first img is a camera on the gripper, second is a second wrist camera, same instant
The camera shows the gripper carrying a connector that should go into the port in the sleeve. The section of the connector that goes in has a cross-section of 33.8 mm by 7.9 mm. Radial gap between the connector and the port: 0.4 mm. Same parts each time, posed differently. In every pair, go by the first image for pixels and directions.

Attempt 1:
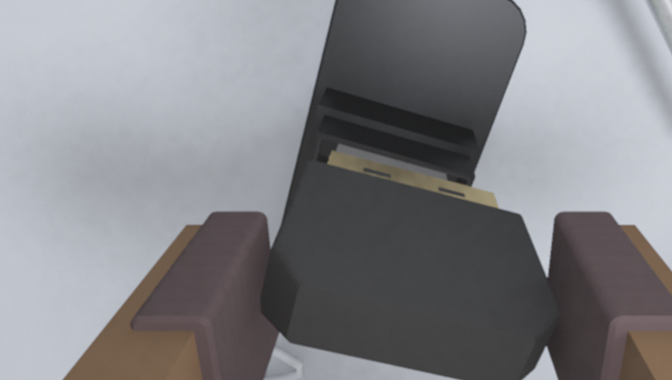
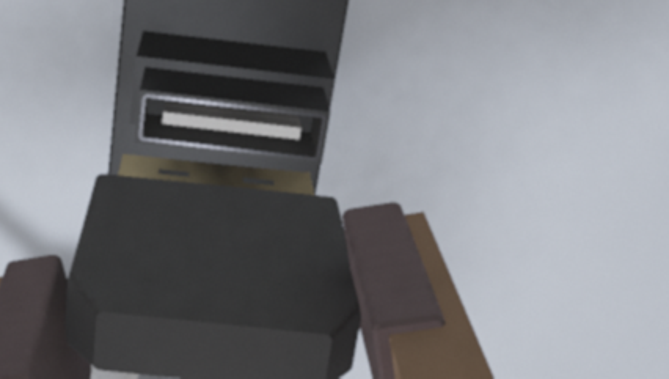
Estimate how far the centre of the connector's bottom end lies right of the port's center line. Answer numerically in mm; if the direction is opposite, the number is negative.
4
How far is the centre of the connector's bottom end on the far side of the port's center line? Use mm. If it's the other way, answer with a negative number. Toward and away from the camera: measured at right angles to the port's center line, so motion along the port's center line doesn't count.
-4
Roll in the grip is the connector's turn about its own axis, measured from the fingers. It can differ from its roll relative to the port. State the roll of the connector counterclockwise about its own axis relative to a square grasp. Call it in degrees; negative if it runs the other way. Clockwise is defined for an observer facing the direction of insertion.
-16
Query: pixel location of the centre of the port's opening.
(390, 176)
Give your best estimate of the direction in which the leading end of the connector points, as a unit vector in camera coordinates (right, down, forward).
[-0.01, -0.41, 0.91]

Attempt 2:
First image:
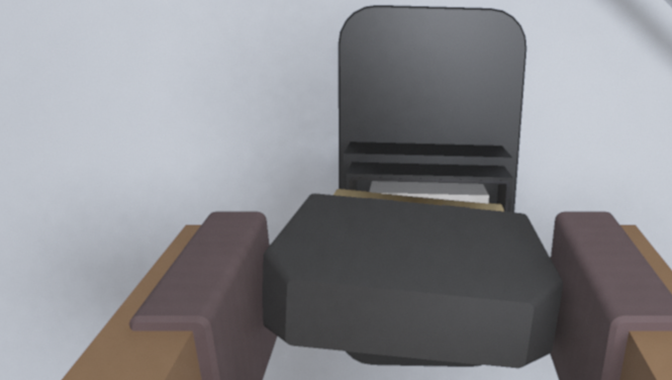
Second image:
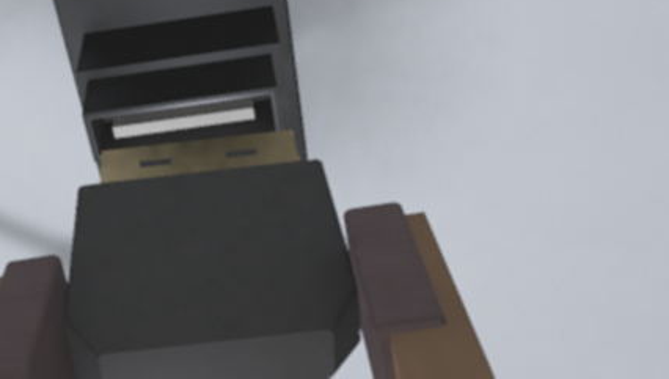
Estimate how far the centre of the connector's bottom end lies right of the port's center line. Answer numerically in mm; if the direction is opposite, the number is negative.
-3
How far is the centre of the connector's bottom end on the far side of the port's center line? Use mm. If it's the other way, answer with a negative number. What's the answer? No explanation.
0
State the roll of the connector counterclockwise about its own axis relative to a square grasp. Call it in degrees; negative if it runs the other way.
-5
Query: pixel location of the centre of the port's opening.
(429, 200)
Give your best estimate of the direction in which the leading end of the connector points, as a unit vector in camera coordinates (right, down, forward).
[0.04, -0.24, 0.97]

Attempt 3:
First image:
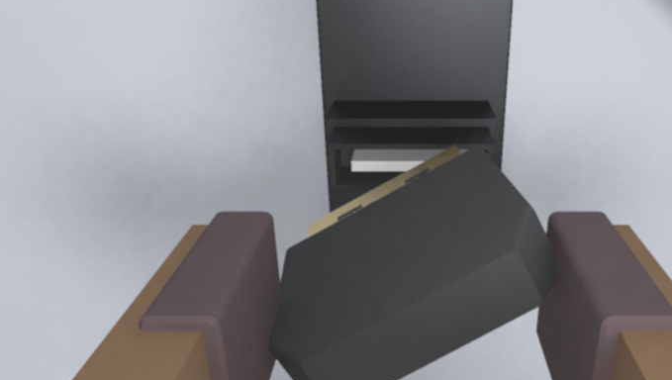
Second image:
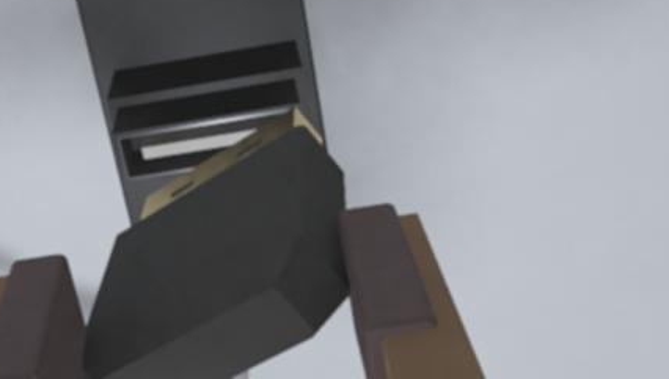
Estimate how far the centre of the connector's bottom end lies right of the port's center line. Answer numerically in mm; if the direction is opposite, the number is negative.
-4
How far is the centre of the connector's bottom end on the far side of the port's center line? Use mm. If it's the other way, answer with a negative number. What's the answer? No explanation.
2
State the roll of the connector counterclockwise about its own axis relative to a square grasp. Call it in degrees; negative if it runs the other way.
28
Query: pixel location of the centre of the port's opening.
(411, 167)
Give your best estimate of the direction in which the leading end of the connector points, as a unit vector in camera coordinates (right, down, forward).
[-0.12, -0.34, 0.93]

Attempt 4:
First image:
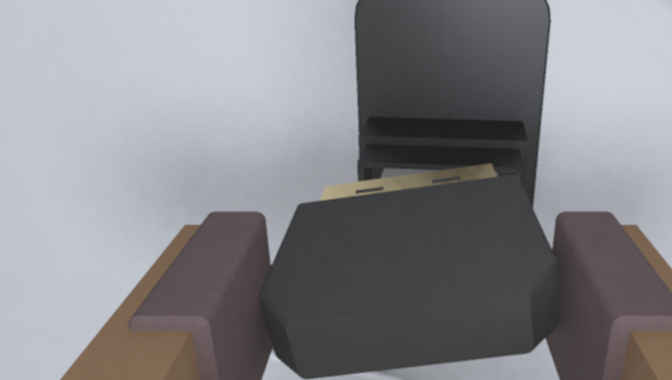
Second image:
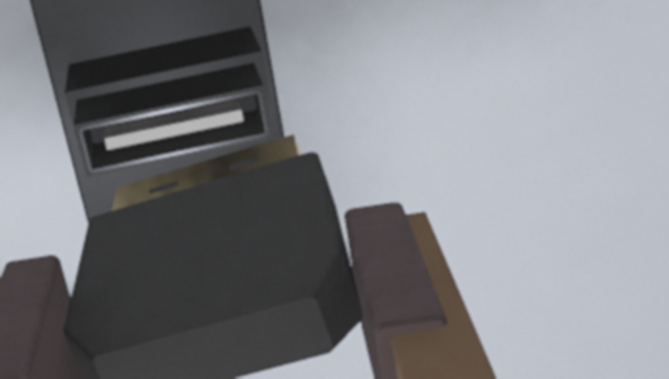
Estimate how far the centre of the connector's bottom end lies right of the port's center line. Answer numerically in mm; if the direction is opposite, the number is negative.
-6
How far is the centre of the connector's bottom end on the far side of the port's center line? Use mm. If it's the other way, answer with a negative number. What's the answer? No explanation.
-4
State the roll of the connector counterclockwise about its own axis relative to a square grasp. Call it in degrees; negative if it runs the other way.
8
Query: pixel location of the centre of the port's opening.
(438, 188)
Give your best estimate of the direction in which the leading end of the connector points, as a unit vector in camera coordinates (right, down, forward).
[0.00, -0.39, 0.92]

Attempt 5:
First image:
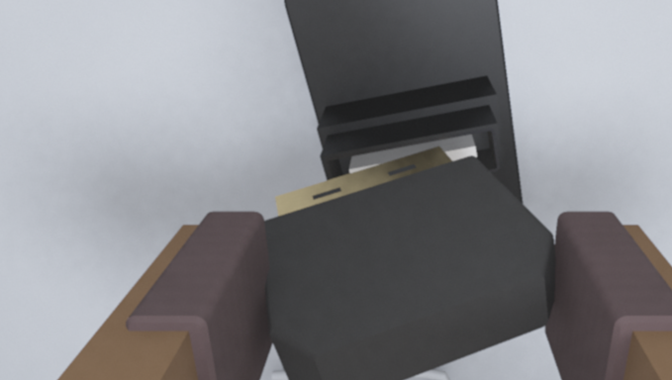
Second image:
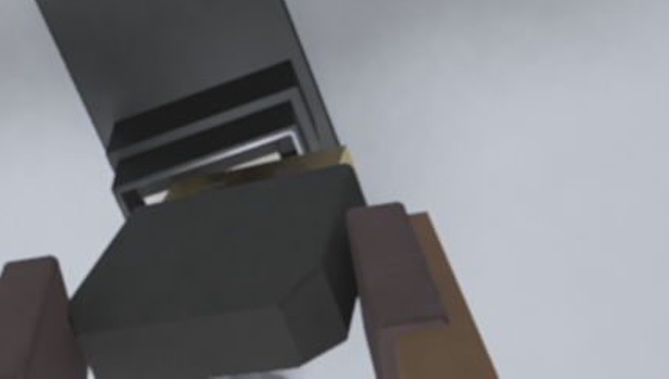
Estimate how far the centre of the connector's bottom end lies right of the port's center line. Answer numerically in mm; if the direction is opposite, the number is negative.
-10
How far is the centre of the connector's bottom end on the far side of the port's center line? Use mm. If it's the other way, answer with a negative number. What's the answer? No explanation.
3
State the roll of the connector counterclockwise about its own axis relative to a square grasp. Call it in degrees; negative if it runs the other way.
11
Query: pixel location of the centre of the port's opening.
(412, 164)
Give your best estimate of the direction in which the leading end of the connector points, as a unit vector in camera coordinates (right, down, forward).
[-0.29, -0.42, 0.86]

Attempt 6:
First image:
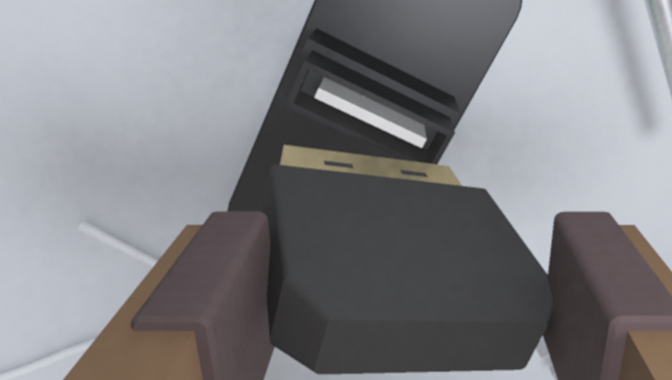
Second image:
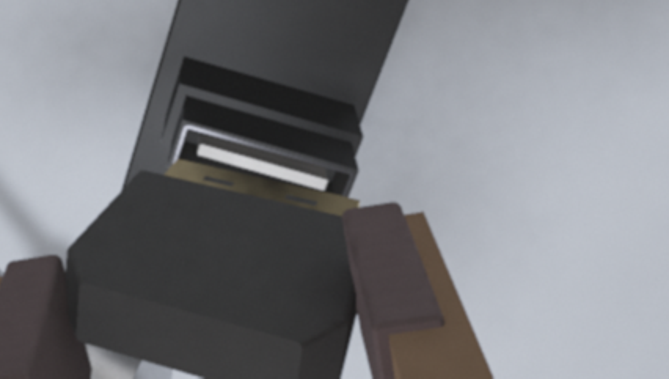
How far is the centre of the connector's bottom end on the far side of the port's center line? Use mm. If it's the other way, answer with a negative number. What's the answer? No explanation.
5
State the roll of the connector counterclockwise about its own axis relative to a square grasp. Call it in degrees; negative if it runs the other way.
-17
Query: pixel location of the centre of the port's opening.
(371, 119)
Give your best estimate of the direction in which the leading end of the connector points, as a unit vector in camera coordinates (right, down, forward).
[-0.27, -0.51, 0.82]
